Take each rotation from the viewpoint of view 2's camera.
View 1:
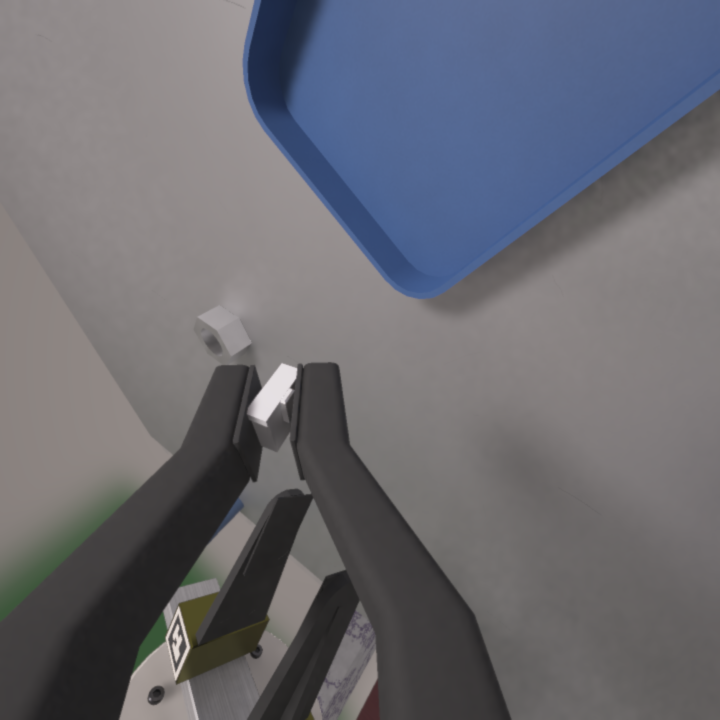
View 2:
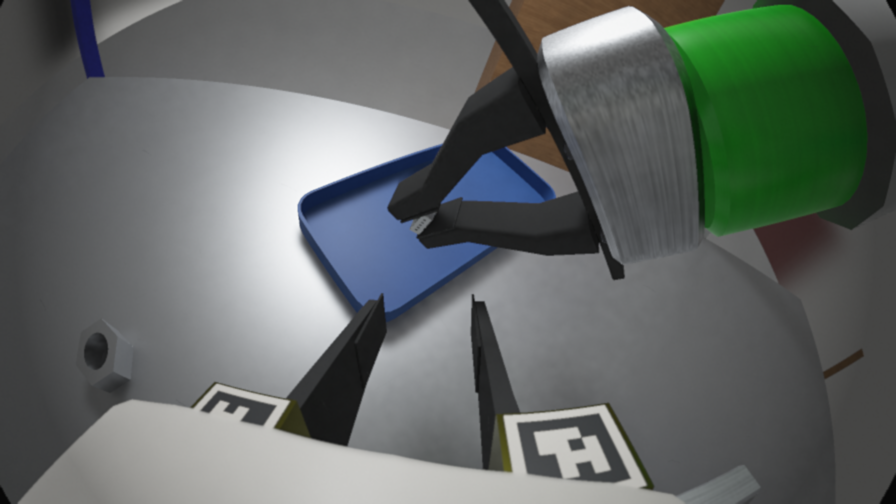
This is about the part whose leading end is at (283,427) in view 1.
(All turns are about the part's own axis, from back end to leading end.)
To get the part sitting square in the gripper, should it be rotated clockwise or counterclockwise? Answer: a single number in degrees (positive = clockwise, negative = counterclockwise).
25

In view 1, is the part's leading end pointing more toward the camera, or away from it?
away
